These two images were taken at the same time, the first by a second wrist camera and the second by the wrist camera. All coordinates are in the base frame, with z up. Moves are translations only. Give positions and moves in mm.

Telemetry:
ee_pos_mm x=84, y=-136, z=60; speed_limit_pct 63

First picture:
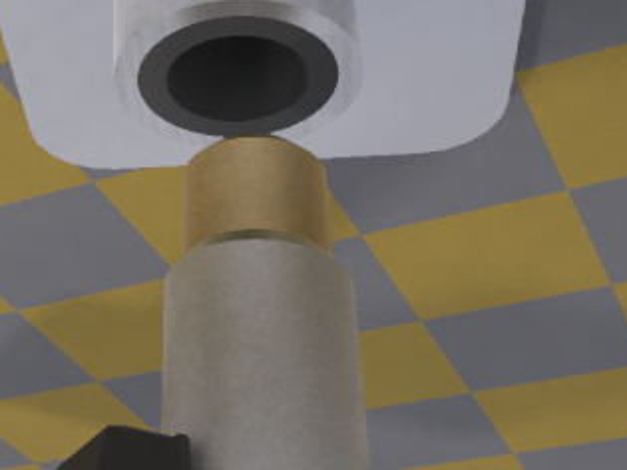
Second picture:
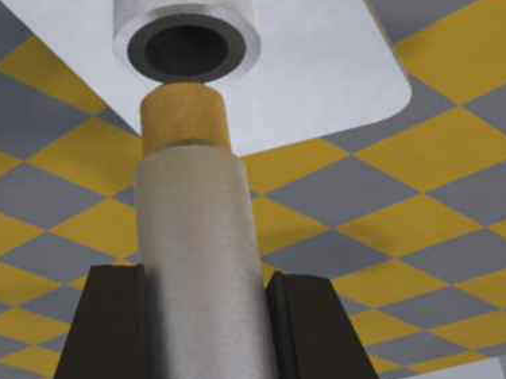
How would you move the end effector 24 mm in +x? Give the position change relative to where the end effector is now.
x=24, y=0, z=0
